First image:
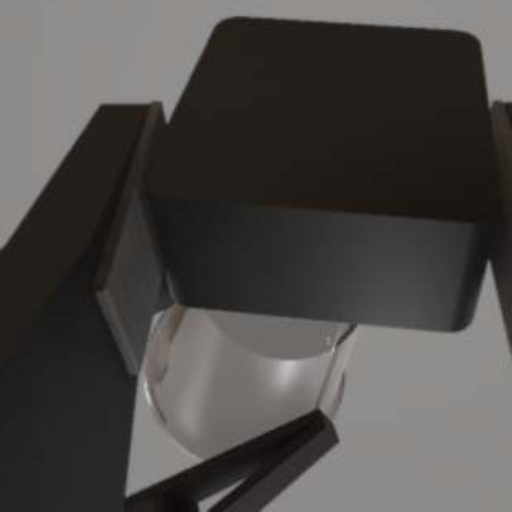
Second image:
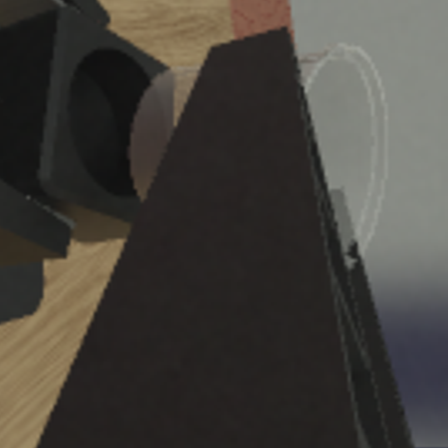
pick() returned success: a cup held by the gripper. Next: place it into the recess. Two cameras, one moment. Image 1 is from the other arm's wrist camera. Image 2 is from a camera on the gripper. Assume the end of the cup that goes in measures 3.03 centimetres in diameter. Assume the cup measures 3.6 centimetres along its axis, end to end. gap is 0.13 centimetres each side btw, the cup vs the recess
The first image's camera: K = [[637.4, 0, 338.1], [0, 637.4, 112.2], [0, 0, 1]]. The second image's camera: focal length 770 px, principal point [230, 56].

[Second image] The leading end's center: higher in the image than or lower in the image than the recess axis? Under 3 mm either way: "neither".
lower
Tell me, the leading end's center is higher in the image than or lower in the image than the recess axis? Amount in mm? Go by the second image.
lower, 6.9 mm
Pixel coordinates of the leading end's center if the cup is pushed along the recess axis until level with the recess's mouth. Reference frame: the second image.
[116, 156]
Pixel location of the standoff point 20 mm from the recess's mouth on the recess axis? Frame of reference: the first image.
[330, 289]
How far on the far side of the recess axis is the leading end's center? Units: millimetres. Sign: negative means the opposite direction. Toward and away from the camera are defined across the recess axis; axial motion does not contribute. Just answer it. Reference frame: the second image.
-4.2
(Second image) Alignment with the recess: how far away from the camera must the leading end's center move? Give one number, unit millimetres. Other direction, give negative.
4.2
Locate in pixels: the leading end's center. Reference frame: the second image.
[178, 142]
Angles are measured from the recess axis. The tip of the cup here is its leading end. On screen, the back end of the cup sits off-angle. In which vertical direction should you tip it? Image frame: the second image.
Up
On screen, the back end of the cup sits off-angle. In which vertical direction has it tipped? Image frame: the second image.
Down
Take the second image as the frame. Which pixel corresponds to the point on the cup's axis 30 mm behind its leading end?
[314, 157]
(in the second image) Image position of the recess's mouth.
[121, 121]
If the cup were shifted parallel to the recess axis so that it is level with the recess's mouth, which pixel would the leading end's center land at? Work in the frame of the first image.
[280, 211]
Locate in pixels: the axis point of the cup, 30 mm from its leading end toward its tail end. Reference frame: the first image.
[252, 352]
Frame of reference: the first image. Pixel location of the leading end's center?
[284, 274]
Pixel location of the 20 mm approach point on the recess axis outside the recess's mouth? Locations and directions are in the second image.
[198, 102]
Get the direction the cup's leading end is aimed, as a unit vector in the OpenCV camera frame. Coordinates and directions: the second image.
[-0.84, -0.03, 0.54]
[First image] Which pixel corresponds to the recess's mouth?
[331, 212]
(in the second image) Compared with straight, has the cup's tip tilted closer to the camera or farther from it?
Farther from the camera.
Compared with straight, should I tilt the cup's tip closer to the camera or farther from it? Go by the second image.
Closer to the camera.
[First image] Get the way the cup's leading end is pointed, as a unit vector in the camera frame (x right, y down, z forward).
[0.27, -0.70, -0.66]
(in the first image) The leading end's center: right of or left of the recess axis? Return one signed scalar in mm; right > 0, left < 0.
-8.0
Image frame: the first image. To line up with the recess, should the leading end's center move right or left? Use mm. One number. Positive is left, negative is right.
-8.0
